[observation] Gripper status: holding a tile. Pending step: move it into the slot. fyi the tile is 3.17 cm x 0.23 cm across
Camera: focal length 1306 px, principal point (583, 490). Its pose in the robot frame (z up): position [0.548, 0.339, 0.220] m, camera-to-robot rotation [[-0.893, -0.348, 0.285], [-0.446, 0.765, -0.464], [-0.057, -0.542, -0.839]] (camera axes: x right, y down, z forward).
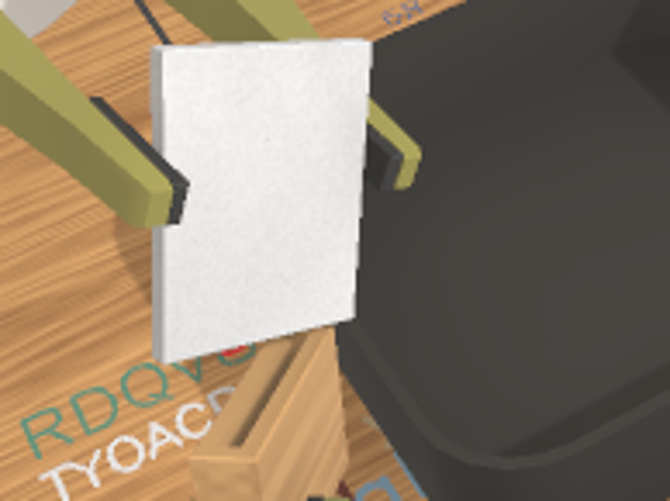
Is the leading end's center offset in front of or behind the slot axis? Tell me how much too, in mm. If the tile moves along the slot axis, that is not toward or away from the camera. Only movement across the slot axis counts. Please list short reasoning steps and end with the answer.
Leading end at (259, 338), slot at (267, 385)
Gap along the axis ≈ 3.5 mm
Pushed straight in, it lands at (262, 361)
Its miss has a component of 24.0 px away from the viewer
Scale that way ≈ 3.31 px/mm
Offset = 24.0 / 3.31 = 7.3 mm
So: behind, 7.3 mm

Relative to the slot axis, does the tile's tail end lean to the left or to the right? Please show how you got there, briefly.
Leading end at (259, 338)
30 mm back along its center line: (266, 115)
If it were straight, that would be at (226, 117)
The difference has a component of 39.9 px to the right
At about 8.24 px/mm, that's 39.9 / 8.24 = 4.8 mm
Its tail end leans asin(4.8 / 30) = 9° that way, so its leading end points to the left
So: right

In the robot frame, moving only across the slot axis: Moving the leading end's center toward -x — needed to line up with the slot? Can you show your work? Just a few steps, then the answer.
Move to the right ≈ 0.2 mm, along [-0.75, -0.64, -0.17]
Move away from the viewer ≈ -7.2 mm, along [0.65, -0.66, -0.39]
x: 0.2 × -0.75 + -7.2 × 0.65 = -4.8 mm
So: yes

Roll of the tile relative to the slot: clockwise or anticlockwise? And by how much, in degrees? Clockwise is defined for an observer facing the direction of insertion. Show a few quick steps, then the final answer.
Across its leading end, its midline runs from (158, 362) to (347, 316)
Matched to the slot, that would run from (221, 383) to (291, 299)
So it's rolled about 35° clockwise
So: clockwise, 35°

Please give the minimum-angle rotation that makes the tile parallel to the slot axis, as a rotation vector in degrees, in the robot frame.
[-7, 5, 3]

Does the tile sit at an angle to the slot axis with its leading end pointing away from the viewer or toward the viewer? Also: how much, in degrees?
toward, 2°

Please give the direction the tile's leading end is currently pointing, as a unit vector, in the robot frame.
[-0.04, 0.52, -0.85]

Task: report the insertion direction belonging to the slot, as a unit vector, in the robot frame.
[-0.14, 0.40, -0.91]

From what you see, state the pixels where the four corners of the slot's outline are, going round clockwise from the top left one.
(289, 332), (309, 332), (241, 447), (217, 446)

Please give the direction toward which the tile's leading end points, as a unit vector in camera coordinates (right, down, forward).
[-0.15, 0.87, 0.46]

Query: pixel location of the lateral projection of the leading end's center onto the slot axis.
(263, 361)
